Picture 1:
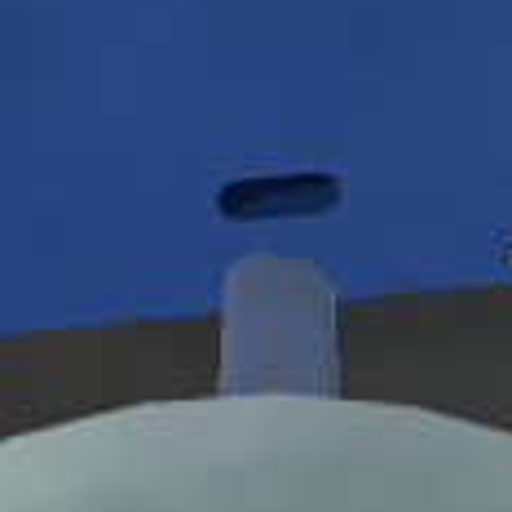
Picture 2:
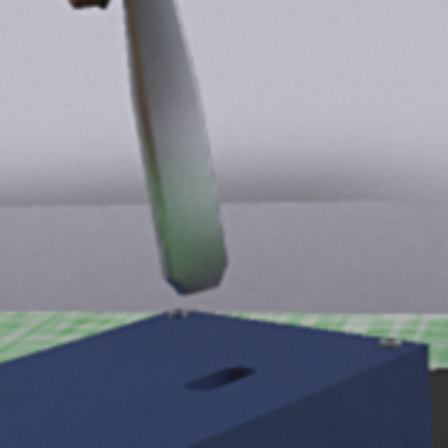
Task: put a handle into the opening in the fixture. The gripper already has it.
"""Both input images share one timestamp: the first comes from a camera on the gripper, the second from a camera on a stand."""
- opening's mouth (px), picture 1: (278, 197)
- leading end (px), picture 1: (279, 263)
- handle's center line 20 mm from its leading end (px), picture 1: (278, 369)
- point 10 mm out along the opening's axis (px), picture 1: (282, 248)
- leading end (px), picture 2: (199, 291)
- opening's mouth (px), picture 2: (220, 378)
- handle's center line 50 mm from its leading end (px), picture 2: (152, 16)
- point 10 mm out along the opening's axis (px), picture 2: (217, 326)
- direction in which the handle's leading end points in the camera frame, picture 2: [0.16, 0.97, 0.17]
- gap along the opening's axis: 16.3 mm
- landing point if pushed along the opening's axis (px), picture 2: (205, 376)
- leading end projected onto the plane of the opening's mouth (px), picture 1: (274, 177)

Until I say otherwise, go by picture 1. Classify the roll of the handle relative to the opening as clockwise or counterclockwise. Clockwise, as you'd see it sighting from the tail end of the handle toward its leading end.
clockwise

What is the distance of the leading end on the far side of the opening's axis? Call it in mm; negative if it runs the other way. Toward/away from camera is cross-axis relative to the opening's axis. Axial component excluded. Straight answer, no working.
-3.5

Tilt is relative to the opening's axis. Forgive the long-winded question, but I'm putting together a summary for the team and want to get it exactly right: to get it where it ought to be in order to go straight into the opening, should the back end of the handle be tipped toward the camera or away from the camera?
Away

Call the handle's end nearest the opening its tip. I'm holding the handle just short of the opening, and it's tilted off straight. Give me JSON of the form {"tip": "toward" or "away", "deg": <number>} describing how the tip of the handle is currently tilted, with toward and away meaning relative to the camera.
{"tip": "away", "deg": 6}

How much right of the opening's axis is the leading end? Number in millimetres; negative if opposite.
-0.5

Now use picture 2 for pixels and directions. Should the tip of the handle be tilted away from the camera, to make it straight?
Yes
